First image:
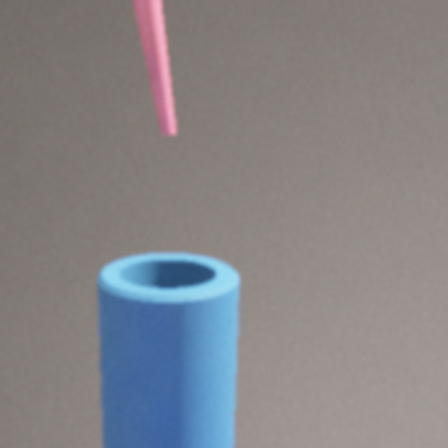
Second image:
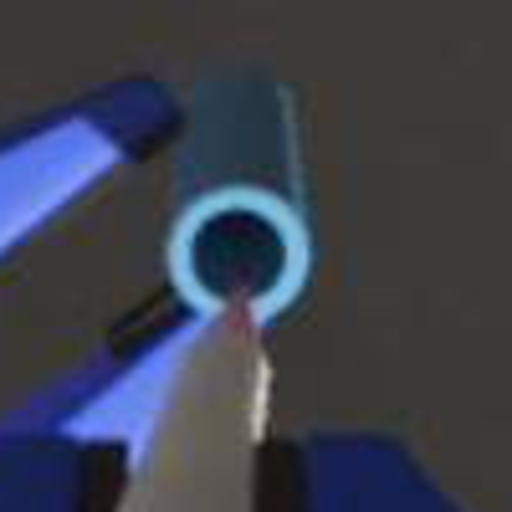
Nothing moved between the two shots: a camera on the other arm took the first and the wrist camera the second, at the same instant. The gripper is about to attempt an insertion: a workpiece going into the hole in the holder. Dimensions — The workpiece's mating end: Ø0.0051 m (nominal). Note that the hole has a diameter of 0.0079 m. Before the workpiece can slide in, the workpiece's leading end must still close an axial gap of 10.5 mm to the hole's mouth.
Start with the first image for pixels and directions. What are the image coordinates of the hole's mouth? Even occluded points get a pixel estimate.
x=168, y=273
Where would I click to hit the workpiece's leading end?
x=168, y=134
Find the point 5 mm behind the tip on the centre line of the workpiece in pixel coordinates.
x=156, y=62
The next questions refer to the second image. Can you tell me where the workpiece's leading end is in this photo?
x=242, y=291
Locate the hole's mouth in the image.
x=237, y=255
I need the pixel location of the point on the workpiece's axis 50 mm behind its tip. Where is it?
x=218, y=385
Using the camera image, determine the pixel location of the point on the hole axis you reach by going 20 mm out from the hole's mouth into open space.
x=239, y=332
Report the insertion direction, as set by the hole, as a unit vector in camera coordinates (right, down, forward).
[0.01, -0.36, 0.93]
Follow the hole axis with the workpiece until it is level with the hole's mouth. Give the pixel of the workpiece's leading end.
x=241, y=253
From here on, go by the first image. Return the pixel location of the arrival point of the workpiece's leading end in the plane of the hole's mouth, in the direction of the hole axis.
x=168, y=272
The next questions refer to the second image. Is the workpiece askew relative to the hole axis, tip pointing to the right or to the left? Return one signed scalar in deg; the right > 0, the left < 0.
2
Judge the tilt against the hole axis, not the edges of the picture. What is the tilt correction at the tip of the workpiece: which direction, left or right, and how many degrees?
Left, 2°
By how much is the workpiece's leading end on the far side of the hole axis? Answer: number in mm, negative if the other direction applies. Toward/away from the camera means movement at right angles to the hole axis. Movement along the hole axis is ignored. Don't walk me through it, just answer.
0
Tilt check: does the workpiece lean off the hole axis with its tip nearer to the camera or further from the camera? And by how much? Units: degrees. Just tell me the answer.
Further, 11°
